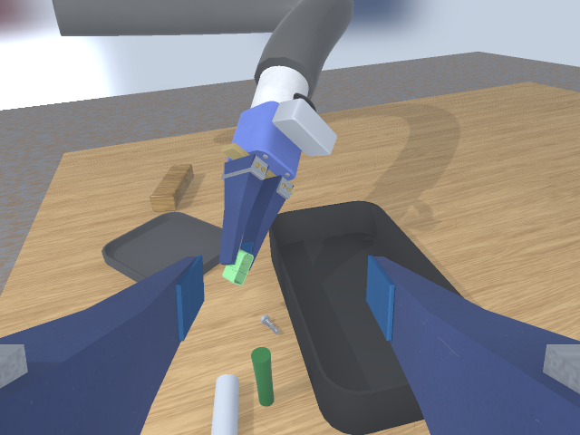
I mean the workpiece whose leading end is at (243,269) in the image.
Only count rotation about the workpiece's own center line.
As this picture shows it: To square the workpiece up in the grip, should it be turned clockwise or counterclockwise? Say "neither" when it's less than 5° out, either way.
Clockwise
